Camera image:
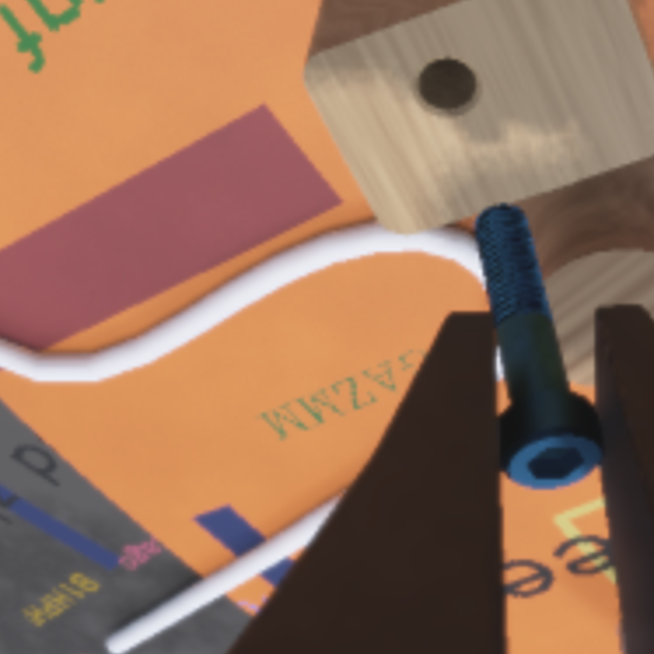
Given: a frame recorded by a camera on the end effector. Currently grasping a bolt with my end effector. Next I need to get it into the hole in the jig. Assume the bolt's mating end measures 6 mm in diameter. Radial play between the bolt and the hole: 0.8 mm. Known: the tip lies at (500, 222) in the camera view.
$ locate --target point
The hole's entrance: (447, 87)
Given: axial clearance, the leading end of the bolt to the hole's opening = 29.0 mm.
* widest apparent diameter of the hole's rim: 59 px
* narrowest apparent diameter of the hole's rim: 51 px
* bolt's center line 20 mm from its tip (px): (532, 364)
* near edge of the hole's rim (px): (446, 61)
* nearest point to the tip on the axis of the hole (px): (443, 224)
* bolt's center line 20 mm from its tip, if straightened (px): (506, 351)
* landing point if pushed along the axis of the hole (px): (494, 86)
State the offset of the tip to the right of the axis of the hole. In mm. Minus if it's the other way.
6
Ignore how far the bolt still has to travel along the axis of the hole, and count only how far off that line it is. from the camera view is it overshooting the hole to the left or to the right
to the right
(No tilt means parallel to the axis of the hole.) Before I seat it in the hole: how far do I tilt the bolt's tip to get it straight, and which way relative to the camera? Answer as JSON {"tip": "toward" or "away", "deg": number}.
{"tip": "away", "deg": 6}
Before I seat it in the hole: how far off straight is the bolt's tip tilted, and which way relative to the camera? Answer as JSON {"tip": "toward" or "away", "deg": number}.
{"tip": "toward", "deg": 6}
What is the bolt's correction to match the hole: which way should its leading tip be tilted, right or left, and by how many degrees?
Right, 7 degrees
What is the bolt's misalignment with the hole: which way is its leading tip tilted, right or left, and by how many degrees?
Left, 7 degrees
